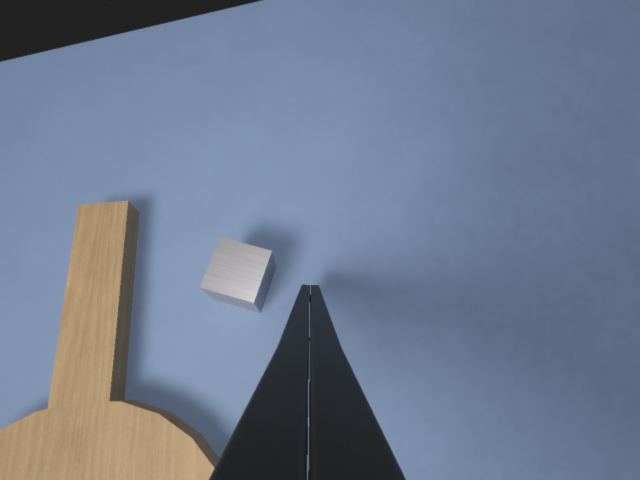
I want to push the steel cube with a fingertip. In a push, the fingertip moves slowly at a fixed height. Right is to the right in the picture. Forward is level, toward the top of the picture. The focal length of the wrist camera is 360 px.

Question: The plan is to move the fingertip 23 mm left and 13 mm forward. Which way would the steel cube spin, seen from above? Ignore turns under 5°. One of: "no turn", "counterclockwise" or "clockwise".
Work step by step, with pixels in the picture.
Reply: The push goes from [310, 295] to [264, 269].
In the picture, it goes mostly left.
The center of mass is at [241, 276].
The push's line passes above the center of mass.
Pushing left, above the center of mass, turns it counterclockwise.
Answer: counterclockwise
